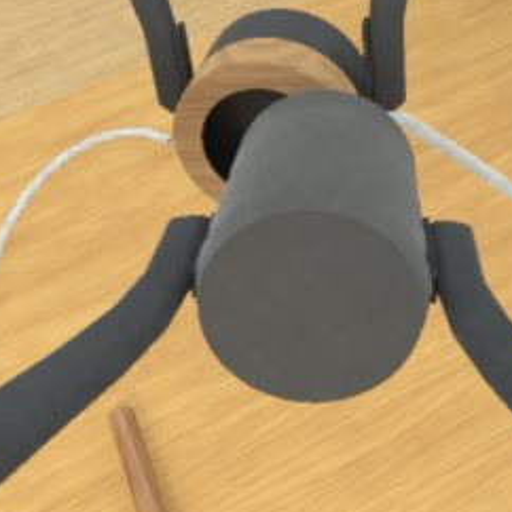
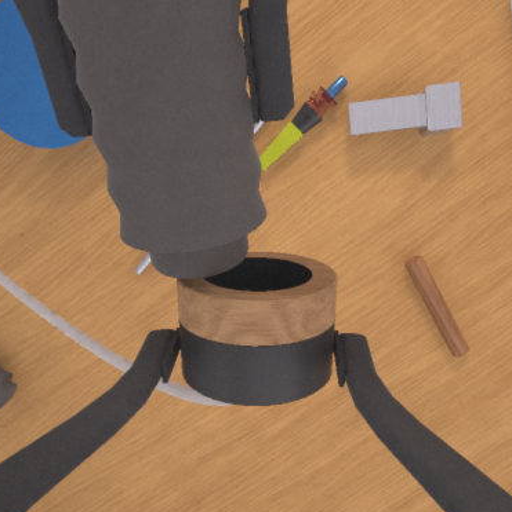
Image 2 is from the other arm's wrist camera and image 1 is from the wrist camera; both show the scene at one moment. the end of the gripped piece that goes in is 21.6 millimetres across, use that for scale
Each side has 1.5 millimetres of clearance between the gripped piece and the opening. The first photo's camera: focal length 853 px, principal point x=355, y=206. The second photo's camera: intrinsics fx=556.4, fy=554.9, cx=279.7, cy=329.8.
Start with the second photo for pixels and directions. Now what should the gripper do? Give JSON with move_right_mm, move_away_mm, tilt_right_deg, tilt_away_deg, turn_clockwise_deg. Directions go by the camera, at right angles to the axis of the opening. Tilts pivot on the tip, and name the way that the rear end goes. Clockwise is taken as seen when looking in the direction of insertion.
{"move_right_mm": 12.4, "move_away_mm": -1.4, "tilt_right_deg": 7, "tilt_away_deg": 9, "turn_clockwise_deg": 0}

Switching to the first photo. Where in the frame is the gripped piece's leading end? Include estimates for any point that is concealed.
x=328, y=157

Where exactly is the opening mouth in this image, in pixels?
x=265, y=146

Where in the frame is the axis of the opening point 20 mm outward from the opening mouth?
x=241, y=207

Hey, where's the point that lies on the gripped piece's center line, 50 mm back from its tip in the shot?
x=312, y=299

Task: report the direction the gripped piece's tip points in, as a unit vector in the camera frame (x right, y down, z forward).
[0.01, -0.43, 0.91]

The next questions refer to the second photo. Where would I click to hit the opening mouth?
x=257, y=272

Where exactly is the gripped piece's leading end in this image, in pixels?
x=201, y=256

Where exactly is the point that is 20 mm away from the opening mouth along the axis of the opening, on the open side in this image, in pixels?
x=257, y=181

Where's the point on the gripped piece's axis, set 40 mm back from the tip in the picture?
x=162, y=58

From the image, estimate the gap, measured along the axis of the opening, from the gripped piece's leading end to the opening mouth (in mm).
3.5 mm

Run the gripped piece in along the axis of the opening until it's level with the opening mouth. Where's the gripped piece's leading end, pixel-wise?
x=201, y=271

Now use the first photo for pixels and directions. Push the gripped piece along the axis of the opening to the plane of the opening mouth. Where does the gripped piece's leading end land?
x=330, y=147
